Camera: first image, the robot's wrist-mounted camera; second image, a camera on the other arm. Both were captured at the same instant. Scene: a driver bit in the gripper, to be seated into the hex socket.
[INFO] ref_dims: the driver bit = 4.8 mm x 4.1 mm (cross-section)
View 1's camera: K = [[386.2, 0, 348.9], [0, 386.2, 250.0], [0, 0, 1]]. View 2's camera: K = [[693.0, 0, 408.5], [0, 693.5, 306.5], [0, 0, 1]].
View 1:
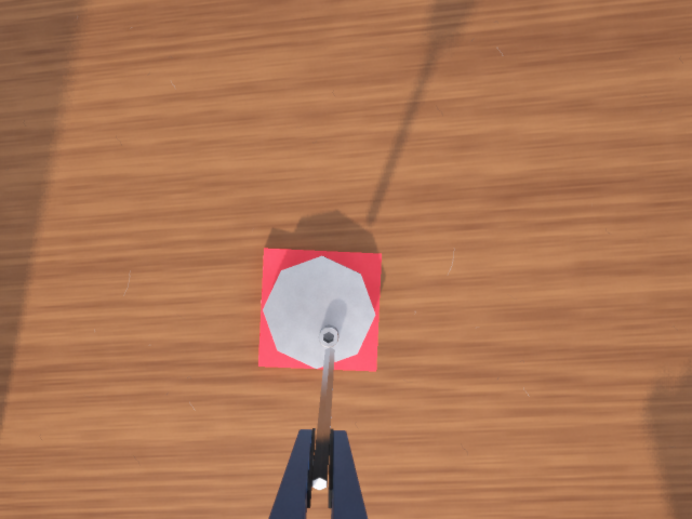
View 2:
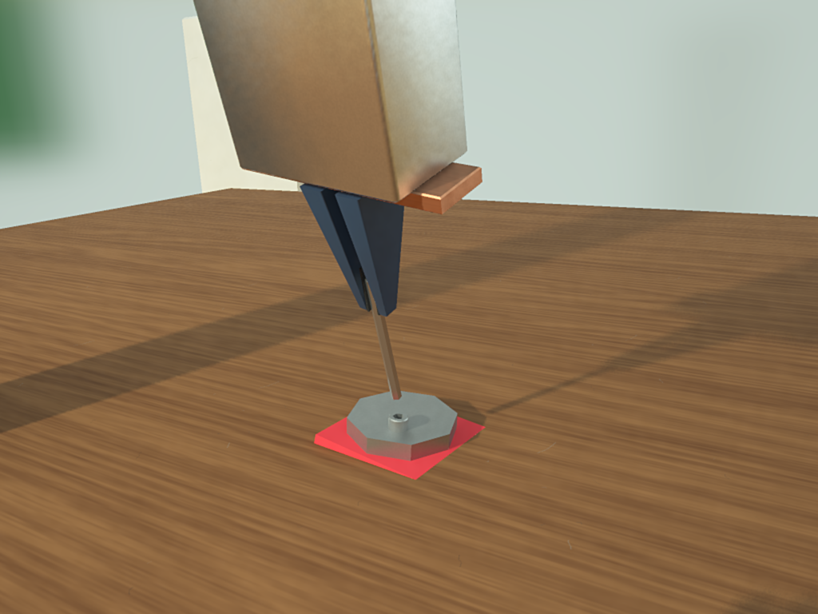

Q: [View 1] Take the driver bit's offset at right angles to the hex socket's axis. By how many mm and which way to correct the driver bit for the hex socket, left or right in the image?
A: 1.0 mm left
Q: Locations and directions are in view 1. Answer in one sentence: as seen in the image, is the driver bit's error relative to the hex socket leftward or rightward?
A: Its error is rightward.
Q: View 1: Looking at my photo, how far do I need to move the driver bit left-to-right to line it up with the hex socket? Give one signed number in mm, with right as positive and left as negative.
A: -1.0 mm
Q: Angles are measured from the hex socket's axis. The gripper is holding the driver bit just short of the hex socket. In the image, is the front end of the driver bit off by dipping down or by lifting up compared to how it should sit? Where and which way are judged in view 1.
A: up
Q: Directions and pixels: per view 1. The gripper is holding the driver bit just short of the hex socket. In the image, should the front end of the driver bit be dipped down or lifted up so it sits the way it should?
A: down
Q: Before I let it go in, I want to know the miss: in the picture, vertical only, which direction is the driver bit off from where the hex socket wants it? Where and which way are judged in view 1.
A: Down
